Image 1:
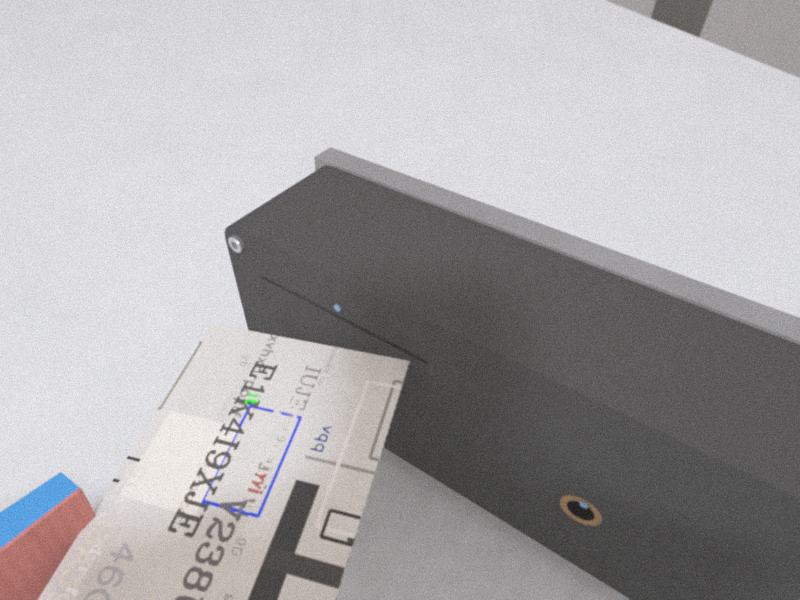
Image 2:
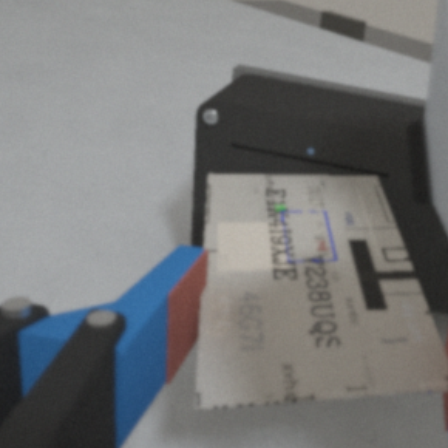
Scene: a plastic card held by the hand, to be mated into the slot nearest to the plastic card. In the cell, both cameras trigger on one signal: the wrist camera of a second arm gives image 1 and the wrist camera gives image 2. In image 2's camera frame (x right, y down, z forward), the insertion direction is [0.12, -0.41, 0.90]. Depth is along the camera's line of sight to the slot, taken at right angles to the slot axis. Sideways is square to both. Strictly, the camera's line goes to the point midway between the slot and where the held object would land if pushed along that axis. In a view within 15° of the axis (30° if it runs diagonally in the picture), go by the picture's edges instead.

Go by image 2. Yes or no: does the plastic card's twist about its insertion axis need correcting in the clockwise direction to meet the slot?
Yes

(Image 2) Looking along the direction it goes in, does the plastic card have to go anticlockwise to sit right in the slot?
No

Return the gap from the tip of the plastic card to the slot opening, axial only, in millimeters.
10.2

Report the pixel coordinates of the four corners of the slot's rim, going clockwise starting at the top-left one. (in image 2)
(234, 143), (386, 173), (385, 177), (233, 147)

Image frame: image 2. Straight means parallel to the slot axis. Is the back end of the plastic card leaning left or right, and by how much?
Right, 20°

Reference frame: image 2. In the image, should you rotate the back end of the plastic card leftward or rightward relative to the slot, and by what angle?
Leftward, 20°

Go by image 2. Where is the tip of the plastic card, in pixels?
(295, 176)

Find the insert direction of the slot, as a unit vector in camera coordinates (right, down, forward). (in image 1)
[0.56, -0.56, 0.61]

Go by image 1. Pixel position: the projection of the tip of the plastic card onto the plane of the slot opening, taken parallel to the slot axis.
(331, 318)

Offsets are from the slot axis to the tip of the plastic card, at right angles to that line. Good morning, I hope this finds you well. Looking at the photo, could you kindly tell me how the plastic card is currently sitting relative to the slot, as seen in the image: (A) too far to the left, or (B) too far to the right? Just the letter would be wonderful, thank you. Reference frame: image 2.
A

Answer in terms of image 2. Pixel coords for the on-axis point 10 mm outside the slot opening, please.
(303, 171)

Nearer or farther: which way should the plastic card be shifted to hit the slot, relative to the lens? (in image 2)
Nearer

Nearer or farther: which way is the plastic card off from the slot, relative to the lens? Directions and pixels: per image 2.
Farther

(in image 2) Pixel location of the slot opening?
(309, 160)

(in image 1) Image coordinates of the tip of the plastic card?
(306, 341)

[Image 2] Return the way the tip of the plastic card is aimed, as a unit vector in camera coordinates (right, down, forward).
[-0.18, -0.56, 0.81]

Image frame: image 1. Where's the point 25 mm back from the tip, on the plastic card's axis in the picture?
(264, 429)

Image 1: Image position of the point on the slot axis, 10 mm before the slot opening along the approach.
(313, 340)

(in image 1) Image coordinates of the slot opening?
(338, 316)

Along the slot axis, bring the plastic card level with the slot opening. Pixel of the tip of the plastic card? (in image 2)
(301, 164)

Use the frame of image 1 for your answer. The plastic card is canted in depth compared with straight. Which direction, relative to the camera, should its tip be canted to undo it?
Toward the camera

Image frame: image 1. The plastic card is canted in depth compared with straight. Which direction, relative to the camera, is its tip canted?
Away from the camera

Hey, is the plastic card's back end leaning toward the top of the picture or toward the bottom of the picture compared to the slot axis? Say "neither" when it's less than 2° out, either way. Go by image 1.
down

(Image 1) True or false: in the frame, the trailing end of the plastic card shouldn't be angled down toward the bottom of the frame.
True
